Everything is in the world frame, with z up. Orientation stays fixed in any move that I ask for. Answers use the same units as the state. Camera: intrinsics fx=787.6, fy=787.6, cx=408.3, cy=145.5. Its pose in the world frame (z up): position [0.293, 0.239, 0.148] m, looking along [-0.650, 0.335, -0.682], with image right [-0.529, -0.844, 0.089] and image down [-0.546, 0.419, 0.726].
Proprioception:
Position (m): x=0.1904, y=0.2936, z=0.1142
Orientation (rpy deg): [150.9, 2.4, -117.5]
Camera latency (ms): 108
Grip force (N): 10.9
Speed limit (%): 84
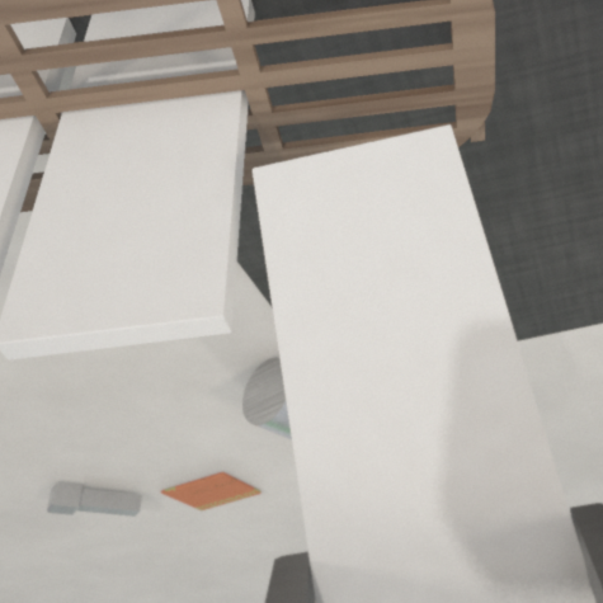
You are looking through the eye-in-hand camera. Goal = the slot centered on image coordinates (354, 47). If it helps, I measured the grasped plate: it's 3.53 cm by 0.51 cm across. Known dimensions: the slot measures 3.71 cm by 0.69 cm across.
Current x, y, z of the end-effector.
x=0.1904, y=0.2936, z=0.1142
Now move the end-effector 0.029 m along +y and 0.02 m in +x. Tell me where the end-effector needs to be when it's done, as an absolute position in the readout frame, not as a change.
x=0.2104, y=0.3226, z=0.1142
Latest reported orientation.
[150.9, 2.4, -117.5]
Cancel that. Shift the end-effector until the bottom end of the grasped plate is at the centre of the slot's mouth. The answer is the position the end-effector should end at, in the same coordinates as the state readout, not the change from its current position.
x=0.1961, y=0.2884, z=0.0942
